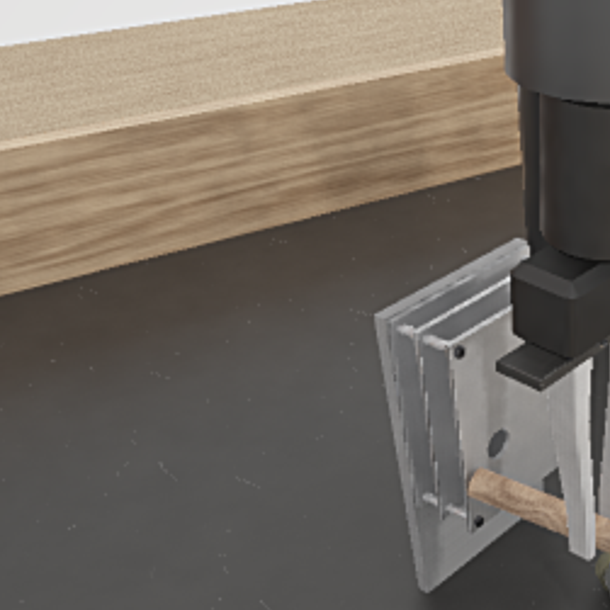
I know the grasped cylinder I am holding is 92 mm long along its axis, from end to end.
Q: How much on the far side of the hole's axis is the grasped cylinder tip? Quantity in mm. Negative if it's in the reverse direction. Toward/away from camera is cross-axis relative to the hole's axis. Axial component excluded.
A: -9

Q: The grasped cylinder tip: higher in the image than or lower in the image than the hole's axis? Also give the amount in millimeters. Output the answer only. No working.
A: lower, 22 mm

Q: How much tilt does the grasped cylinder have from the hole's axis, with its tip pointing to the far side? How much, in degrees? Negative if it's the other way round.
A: -19

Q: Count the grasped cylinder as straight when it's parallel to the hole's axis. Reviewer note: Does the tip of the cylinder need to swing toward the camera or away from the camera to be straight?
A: The tip needs to swing 19° away from the camera.
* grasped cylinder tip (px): (475, 481)
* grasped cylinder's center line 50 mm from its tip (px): (565, 518)
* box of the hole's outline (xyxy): [487, 429, 509, 460]
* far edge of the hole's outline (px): (507, 448)
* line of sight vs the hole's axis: 56 degrees
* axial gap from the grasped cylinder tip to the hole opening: 3 mm
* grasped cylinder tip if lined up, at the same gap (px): (502, 446)
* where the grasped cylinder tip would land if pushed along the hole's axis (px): (471, 480)
